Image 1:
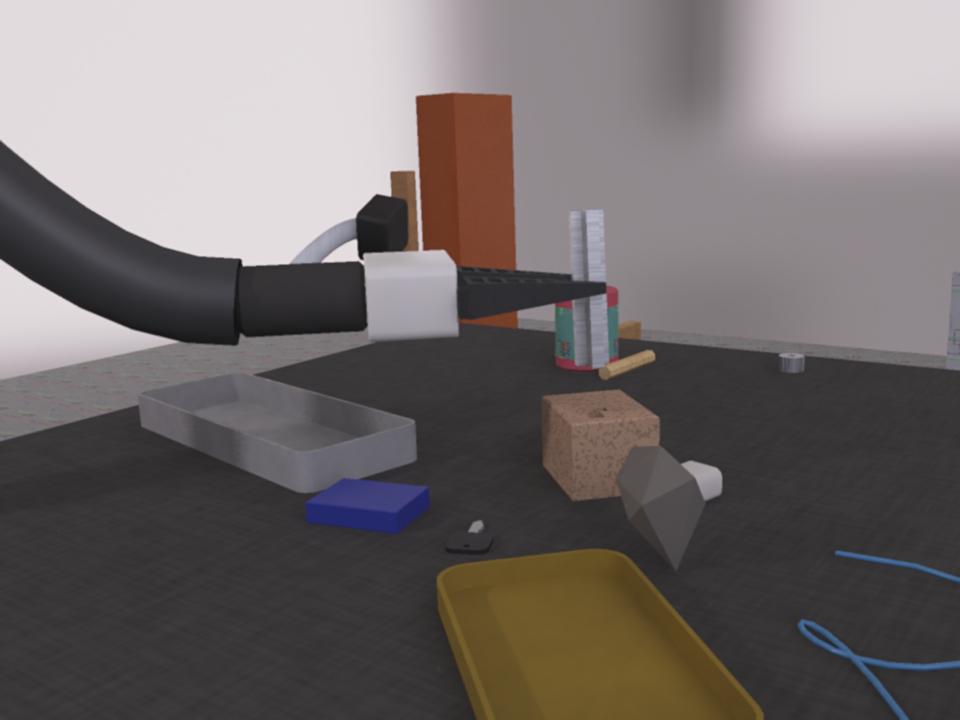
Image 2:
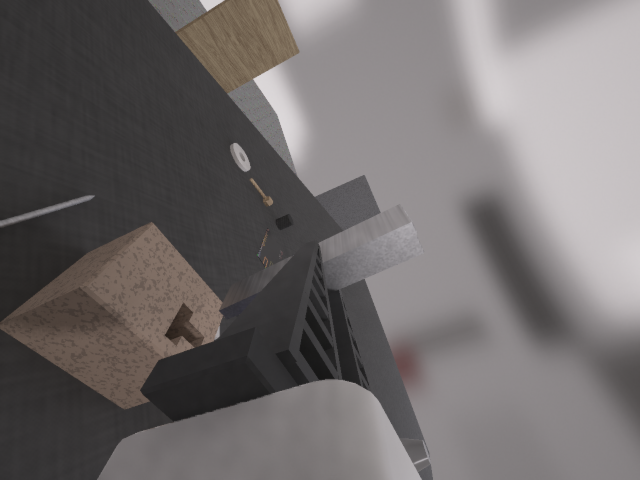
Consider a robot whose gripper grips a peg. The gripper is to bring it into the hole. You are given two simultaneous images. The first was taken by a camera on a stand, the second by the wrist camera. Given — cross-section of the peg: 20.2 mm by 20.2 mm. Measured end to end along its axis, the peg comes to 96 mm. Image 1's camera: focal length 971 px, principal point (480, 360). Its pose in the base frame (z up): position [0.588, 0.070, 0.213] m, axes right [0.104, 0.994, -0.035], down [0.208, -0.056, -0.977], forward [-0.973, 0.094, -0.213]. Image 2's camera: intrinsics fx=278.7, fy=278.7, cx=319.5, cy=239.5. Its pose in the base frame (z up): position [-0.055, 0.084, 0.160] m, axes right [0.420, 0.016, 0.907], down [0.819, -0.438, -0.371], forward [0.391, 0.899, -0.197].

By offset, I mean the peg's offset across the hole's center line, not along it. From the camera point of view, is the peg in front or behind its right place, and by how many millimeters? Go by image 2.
Behind, 1.3 mm
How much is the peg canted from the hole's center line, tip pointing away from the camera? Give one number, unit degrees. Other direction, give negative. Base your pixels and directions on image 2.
3
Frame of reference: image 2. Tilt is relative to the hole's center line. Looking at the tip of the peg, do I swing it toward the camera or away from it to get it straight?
Toward
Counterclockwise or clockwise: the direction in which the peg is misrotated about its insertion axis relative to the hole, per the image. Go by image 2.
clockwise
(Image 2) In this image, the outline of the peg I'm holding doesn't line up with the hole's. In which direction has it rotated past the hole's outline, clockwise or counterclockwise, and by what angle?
Clockwise, 4°.
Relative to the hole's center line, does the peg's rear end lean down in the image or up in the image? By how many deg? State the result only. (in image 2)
Up, 3°
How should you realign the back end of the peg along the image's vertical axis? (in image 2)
Tilt it down
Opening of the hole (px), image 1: (592, 413)
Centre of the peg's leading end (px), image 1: (594, 366)
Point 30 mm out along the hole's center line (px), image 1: (592, 366)
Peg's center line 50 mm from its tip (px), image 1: (591, 285)
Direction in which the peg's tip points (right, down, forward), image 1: [0.06, 0.99, 0.14]
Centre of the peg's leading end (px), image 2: (236, 310)
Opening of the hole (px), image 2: (188, 331)
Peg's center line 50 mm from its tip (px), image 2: (321, 272)
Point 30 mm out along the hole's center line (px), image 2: (236, 313)
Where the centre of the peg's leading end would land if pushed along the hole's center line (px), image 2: (189, 328)
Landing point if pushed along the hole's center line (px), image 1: (595, 412)
